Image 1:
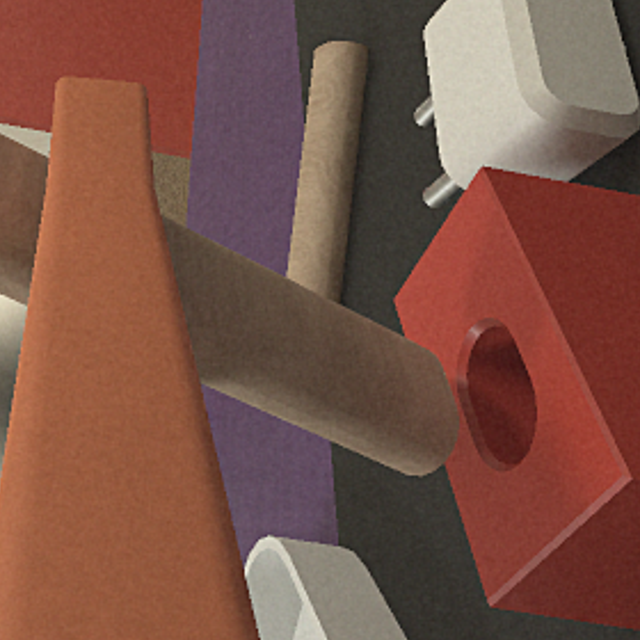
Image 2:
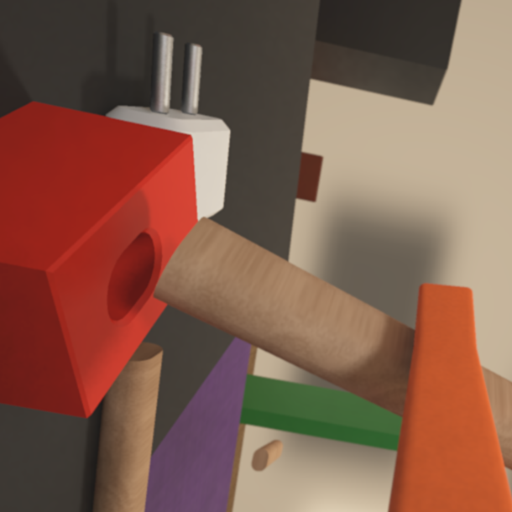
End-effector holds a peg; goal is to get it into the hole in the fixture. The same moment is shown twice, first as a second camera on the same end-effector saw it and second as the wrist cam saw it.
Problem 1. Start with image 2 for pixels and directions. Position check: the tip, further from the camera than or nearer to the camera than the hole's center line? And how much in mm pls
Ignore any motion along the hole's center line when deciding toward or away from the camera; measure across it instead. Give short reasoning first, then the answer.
Image 2: tip at [179, 255], hole at [137, 276]
Image 1: tip at [414, 408], hole at [493, 391]
Let g be the gap along the axis, d the offset away from image 2's camera, and s the offset downward in image 2
s ≈ -4.9 mm
In image 2 it looks 5.6 mm out along the axis: 0.92 g + 0.39 d + 0.01 s = 5.6
In image 1 it looks 3.9 mm across the axis (down is positive): -1.0 d - 0.02 s = 3.9
Solving: g = 7.8 mm, d = -3.8 mm
Answer: nearer, 3.8 mm
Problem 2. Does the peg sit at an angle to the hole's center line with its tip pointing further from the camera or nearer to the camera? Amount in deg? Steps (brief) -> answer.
If it were straight, the peg would be seen about 70° from end-on
It's seen about 83° from end-on
Its back end leans 83 - 70 = 13° further from the camera, so its tip points nearer to the camera
Answer: nearer, 13°
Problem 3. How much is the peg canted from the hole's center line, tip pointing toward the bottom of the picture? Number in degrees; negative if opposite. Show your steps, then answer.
Tip at [179, 255]
50 mm back along its center line: [427, 382]
If it were straight, that would be at [467, 312]
The difference has a component of 79.1 px toward the bottom of the picture
At about 5.43 px/mm, that's 79.1 / 5.43 = 14.6 mm
Its back end leans asin(14.6 / 50) = 17° that way, so its tip points toward the top of the picture
Answer: -17
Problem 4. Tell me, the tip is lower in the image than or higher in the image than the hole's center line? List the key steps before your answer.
Tip at [179, 255], hole at [137, 276]
Gap along the axis ≈ 7.8 mm
Pushed straight in, it lands at [132, 246]
Its miss has a component of 28.4 px toward the top of the picture
Scale that way ≈ 5.83 px/mm
Offset = 28.4 / 5.83 = 4.9 mm
Answer: higher
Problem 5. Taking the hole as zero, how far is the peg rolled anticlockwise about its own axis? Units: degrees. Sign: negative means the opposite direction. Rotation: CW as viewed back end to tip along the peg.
0
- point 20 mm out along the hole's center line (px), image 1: [343, 366]
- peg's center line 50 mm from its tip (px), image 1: [99, 259]
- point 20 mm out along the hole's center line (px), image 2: [251, 298]
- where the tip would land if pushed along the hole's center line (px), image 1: [470, 418]
